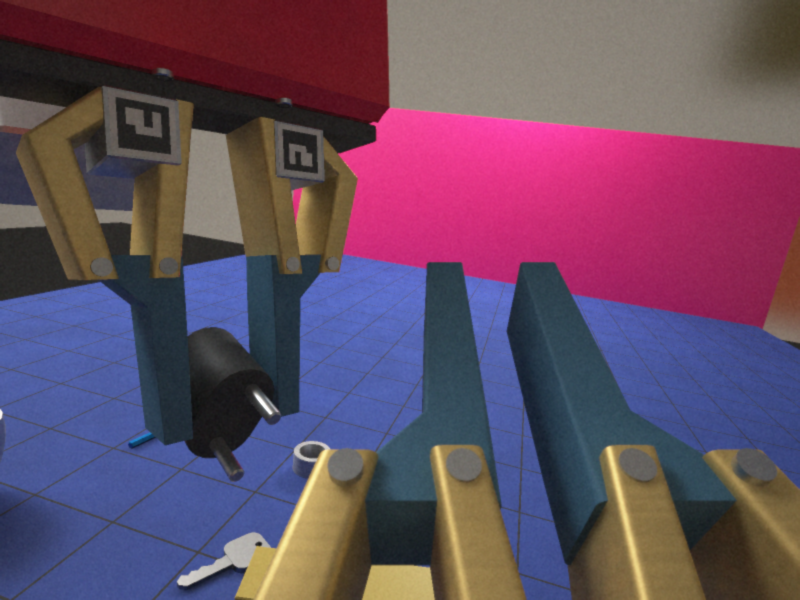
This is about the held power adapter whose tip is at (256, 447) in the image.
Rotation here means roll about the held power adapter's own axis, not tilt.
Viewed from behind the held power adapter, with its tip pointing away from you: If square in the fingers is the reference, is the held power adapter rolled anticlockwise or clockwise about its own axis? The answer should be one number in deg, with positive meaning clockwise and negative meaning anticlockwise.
-28
